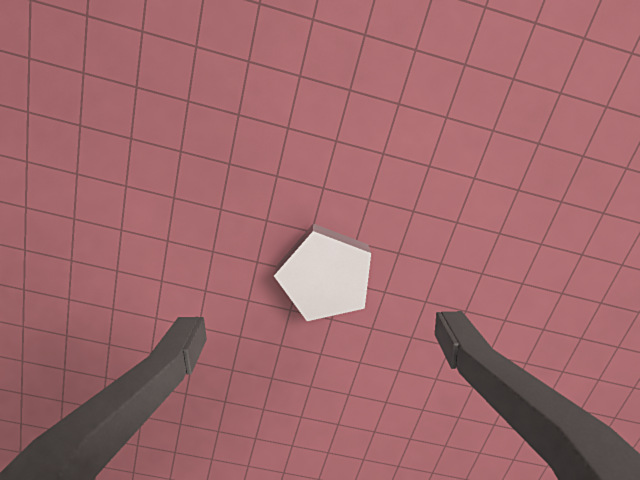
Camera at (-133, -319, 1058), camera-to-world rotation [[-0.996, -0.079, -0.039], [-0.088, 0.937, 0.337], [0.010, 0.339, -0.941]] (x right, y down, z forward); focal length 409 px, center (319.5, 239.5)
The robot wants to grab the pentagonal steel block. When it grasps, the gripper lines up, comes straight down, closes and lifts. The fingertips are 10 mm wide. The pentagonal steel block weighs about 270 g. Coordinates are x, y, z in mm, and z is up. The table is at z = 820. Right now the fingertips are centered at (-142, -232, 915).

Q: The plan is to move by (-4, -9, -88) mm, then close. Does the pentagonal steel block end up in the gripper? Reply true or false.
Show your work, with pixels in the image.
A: Open fingertips: (249, 234) and (403, 231)
Their height above the table: 7 mm
Way in: clear.
The fingers overlap it by 8 mm from their tips.
They meet a corner or a slope.
That's too steep for friction to hold.
Answer: false

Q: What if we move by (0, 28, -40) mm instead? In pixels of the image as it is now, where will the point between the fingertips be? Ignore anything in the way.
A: (314, 330)

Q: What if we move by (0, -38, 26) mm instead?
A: (332, 263)
